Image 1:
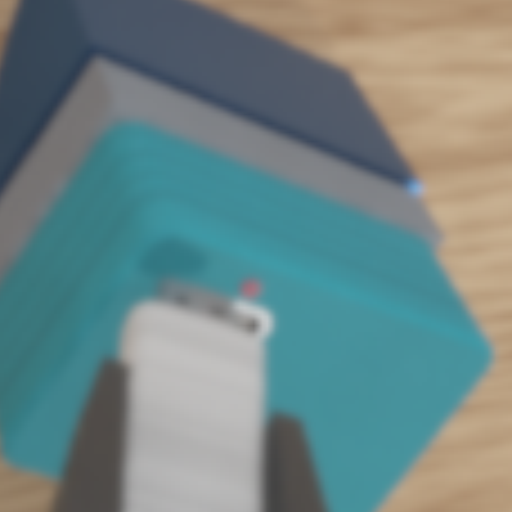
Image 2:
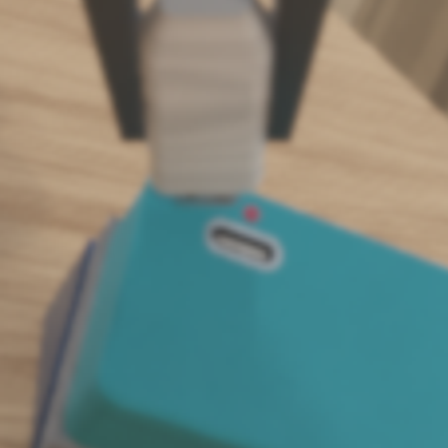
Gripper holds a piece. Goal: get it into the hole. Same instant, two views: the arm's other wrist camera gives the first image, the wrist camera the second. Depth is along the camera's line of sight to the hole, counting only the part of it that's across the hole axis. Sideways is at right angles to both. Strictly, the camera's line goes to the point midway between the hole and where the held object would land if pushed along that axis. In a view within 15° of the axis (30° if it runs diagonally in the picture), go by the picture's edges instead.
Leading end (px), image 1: (196, 296)
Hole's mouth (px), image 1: (226, 319)
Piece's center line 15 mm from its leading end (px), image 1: (189, 393)
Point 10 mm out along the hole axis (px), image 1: (255, 385)
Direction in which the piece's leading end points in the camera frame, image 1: [0.03, -0.38, 0.93]
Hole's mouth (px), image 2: (243, 244)
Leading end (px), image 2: (206, 197)
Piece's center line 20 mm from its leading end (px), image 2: (206, 117)
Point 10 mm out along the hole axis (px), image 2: (271, 210)
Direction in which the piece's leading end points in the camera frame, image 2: [0.00, 0.19, 0.98]
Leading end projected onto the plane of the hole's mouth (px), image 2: (199, 206)
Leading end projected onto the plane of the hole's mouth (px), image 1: (189, 279)

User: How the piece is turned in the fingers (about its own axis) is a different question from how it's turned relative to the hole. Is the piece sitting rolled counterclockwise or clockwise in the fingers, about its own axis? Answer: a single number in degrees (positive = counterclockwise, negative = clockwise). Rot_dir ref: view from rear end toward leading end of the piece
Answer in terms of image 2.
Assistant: 1

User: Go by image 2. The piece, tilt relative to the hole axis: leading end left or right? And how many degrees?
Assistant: 15 deg right

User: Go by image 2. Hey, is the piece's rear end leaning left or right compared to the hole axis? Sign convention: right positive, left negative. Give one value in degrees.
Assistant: -15

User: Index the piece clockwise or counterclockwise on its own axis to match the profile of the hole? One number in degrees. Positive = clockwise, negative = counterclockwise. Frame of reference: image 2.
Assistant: 14

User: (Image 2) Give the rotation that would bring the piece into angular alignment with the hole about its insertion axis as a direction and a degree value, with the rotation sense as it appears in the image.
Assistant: clockwise 14 deg

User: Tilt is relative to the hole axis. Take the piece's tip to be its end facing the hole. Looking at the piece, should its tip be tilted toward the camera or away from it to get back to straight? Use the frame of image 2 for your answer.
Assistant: toward

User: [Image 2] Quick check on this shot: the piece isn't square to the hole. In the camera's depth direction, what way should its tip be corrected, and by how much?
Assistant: Toward the camera, 12°
